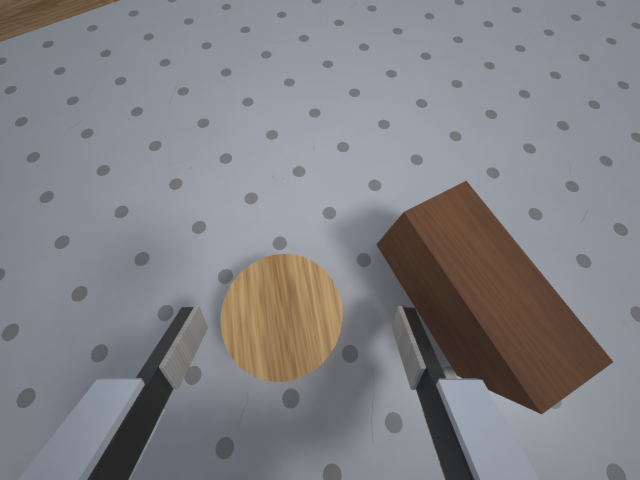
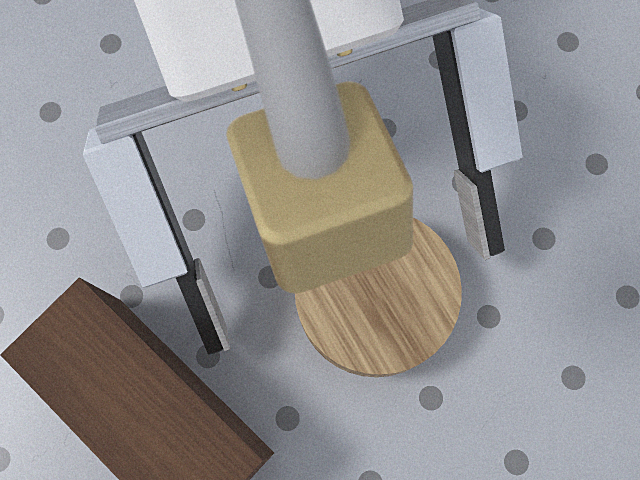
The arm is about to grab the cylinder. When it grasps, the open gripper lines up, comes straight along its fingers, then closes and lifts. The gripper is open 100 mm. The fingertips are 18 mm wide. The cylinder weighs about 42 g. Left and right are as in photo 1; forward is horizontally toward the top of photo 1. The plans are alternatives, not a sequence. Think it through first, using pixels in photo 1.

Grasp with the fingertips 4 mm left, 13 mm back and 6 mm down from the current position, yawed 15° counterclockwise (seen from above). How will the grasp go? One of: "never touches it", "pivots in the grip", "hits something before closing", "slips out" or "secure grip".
Open fingertips: (197, 368) and (380, 316)
Their height above the table: 14 mm
Way in: clear.
The fingers overlap it by 18 mm from their tips.
Width at the pads: 58 mm
Once gripped, the pads press on it about 20° from head-on.
Weight: about 42 g
Center of mass: (284, 312)
The pads can hold that.
Answer: secure grip

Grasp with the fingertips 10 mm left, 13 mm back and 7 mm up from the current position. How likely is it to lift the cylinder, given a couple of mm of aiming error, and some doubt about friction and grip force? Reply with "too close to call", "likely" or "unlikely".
Open fingertips: (172, 345) and (380, 346)
Their height above the table: 27 mm
Way in: clear.
The fingers overlap it by 4 mm from their tips.
They meet a corner or a slope.
That's too steep for friction to hold.
Answer: unlikely

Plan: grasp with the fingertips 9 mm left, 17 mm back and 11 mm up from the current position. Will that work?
Open fingertips: (167, 356) and (386, 356)
Their height above the table: 31 mm
Way in: clear.
Between the pads: nothing. They close 3 mm to the side of it.
Answer: No

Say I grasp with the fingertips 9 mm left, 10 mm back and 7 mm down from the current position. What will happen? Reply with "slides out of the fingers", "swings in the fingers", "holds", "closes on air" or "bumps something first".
Open fingertips: (189, 335) and (375, 336)
Their height above the table: 13 mm
Way in: clear.
The fingers overlap it by 21 mm from their tips.
Width at the pads: 60 mm
Once gripped, the pads press on it about 15° from head-on.
Weight: about 42 g
Center of mass: (284, 312)
The pads can hold that.
Answer: holds

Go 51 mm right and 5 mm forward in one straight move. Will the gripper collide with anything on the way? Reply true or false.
Path of the gripper's tip: (299, 316) to (394, 306)
Height above the table: 20 mm to 20 mm
After 10 mm, a finger hits the cylinder at (221, 313).
Answer: true

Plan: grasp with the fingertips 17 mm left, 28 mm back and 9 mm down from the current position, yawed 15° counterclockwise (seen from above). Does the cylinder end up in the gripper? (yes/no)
Open fingertips: (169, 400) and (357, 345)
Their height above the table: 11 mm
Way in: clear.
The fingers overlap it by 11 mm from their tips.
They only catch its edge, so the first finger pushes it aside.
Answer: no
